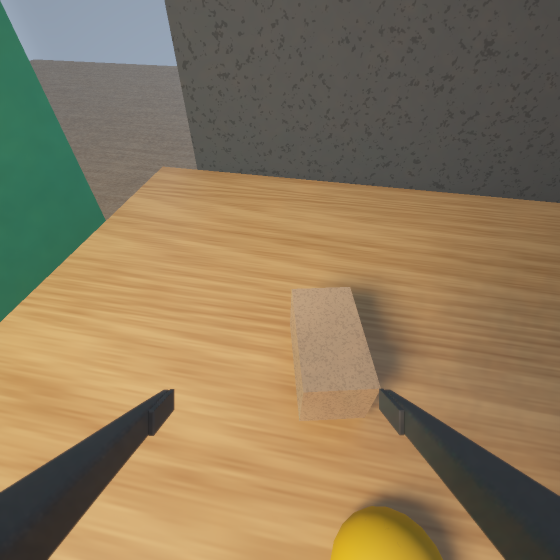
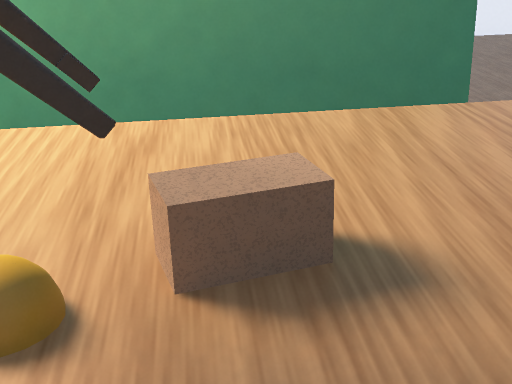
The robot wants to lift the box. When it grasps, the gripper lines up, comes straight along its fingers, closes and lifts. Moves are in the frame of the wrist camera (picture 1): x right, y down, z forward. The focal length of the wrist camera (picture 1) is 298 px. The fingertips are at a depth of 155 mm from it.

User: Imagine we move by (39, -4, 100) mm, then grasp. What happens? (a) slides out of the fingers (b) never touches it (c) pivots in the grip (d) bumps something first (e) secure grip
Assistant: e

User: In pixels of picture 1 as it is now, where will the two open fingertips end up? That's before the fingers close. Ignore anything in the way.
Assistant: (261, 347) and (385, 347)
